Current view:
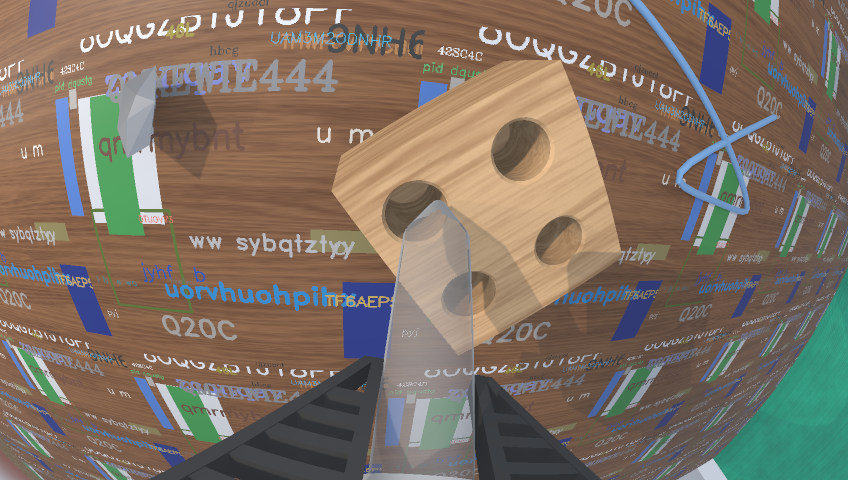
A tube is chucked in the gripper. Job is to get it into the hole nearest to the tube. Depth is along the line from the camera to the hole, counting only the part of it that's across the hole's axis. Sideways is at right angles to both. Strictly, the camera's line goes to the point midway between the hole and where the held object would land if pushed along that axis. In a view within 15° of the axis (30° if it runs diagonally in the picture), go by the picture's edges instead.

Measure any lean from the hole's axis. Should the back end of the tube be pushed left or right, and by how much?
Right, 17°

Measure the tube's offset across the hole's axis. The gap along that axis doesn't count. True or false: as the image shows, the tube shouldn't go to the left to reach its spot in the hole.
False

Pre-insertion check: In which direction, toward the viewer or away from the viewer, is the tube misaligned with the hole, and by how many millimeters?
Toward the viewer, 1 mm

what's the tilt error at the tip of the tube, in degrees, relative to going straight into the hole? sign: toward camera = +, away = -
+9°

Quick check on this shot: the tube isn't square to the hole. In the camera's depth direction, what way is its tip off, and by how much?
Toward the camera, 9°
